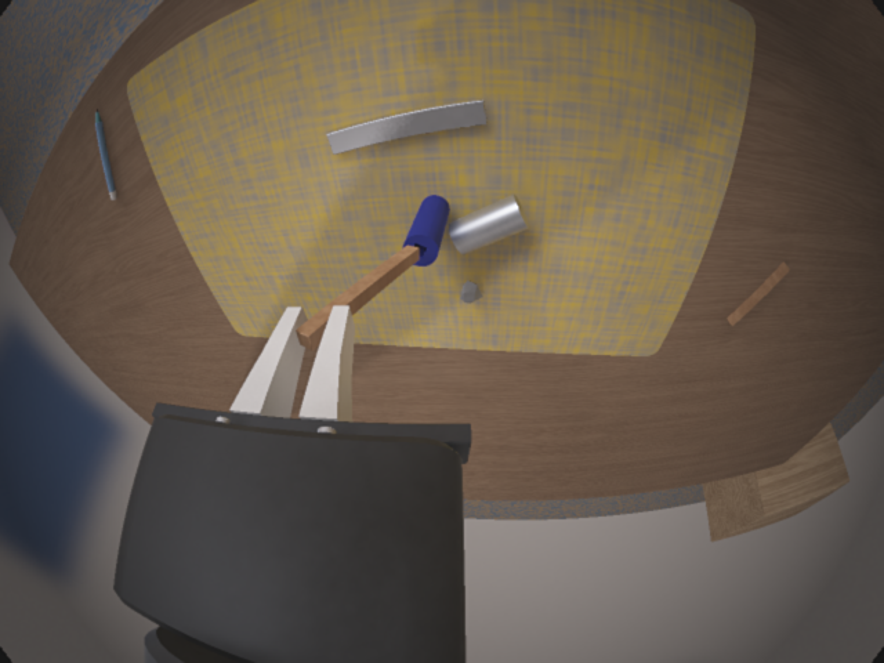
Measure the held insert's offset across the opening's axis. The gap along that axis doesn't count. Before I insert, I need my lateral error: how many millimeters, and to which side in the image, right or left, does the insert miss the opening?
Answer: 2.6 mm, left

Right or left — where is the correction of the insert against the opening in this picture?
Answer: Right

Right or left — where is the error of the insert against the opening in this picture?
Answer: Left

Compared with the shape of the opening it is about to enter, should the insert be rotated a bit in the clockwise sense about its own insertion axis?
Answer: Yes

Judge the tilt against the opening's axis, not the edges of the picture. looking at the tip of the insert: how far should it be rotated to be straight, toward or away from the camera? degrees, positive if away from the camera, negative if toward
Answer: -2°

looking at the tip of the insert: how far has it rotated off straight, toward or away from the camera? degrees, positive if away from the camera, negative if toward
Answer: +2°

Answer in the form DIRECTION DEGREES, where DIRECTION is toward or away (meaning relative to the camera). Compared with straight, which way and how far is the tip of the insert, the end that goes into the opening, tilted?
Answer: away 2

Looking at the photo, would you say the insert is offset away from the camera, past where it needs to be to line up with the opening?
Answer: No

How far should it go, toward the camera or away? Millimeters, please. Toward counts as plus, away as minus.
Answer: -3.6 mm

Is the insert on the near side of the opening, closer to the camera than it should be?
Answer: Yes

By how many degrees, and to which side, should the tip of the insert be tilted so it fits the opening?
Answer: 20° to the left
